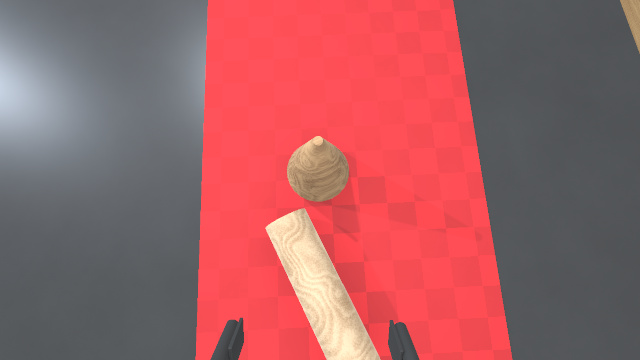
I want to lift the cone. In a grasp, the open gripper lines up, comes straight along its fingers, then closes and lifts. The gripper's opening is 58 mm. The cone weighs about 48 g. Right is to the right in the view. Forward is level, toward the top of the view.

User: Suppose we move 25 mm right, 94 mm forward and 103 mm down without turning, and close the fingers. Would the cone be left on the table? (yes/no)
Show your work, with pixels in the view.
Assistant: Open fingertips: [311, 167] and [384, 168]
Their height above the table: 39 mm
Way in: a finger hits the cone at [311, 164].
Answer: yes

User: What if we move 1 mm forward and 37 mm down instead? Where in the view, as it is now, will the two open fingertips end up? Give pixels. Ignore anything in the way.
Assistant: [260, 308] and [372, 309]

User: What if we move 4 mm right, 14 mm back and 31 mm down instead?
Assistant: [265, 344] and [384, 346]

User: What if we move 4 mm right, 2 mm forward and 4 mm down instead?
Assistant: [255, 320] and [395, 322]
